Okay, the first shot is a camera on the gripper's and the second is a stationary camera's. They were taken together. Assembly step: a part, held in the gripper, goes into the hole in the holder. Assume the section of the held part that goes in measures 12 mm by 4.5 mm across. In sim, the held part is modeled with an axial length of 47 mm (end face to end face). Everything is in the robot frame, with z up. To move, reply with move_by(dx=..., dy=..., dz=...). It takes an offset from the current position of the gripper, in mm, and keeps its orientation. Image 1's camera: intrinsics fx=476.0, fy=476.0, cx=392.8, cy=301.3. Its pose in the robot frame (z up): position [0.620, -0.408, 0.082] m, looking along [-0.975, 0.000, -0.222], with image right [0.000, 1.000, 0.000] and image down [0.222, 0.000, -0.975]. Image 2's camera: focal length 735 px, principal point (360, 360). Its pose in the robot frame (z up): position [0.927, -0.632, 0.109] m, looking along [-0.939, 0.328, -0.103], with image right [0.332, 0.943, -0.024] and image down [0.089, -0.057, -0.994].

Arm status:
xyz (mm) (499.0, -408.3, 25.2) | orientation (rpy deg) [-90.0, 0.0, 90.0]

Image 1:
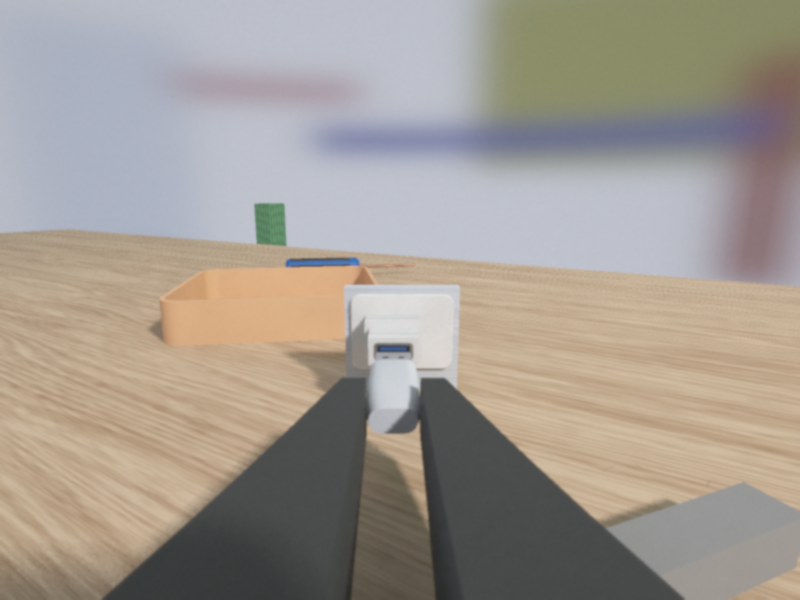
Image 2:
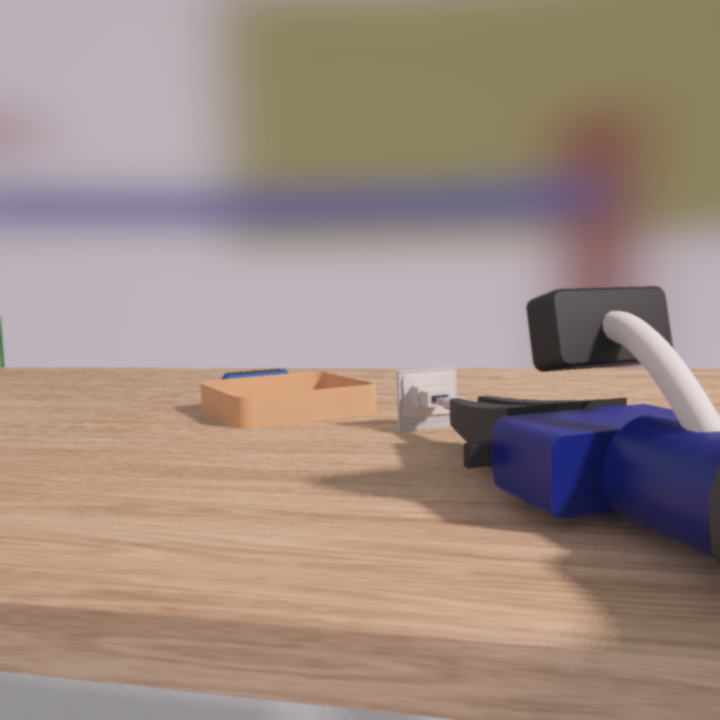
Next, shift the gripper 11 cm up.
move_by(dx=0.0, dy=0.0, dz=110.0)
